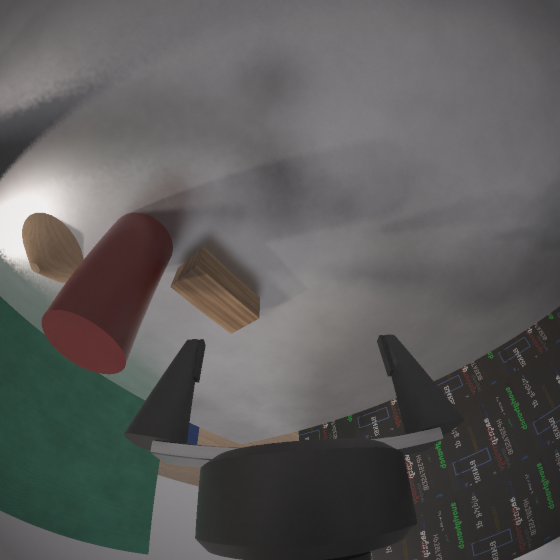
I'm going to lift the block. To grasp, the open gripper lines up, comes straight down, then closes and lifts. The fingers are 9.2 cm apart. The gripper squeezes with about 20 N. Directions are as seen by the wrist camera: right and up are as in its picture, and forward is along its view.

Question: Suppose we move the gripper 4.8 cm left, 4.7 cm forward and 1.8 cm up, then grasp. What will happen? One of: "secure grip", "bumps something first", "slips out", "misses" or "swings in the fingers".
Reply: secure grip

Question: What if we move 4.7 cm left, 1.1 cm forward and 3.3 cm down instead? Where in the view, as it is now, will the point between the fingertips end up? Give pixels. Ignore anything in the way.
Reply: (211, 390)

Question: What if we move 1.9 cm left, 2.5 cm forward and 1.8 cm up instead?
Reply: (258, 303)

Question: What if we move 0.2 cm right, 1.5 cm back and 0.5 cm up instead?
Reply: (299, 338)

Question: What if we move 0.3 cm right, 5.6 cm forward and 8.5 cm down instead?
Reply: (292, 428)

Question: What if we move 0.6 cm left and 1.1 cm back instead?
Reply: (281, 346)

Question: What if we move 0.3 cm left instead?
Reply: (287, 341)

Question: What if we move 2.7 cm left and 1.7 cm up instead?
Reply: (241, 309)
